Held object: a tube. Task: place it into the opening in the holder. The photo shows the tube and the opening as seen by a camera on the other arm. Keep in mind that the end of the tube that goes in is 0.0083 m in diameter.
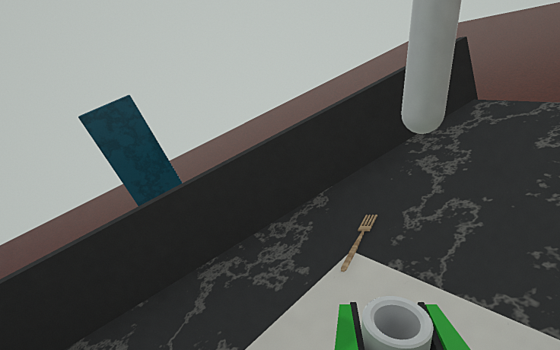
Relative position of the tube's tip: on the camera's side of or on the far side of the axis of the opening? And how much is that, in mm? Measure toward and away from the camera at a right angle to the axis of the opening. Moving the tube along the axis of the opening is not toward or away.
15.6 mm to the far side

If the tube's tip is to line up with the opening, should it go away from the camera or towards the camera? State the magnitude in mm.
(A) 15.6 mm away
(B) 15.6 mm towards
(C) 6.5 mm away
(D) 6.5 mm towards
B

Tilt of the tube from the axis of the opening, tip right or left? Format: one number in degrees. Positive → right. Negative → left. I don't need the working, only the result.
0

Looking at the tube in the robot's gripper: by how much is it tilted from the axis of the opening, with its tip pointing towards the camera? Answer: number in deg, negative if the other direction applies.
0

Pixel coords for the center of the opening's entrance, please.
(397, 318)

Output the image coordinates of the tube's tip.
(420, 132)

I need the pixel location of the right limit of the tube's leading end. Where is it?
(429, 133)

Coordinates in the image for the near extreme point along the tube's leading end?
(420, 135)

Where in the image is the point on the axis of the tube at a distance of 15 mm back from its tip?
(429, 55)

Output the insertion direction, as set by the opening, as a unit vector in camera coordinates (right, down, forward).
[0.00, 0.93, 0.36]

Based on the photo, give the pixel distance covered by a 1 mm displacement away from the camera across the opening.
3.6

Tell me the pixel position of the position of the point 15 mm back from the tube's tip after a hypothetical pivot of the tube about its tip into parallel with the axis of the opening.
(429, 55)

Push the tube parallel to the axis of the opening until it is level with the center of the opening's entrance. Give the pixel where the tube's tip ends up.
(403, 272)

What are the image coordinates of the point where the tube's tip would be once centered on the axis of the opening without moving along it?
(416, 155)

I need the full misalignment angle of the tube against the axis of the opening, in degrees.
0

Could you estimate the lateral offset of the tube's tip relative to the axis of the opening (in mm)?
15.6
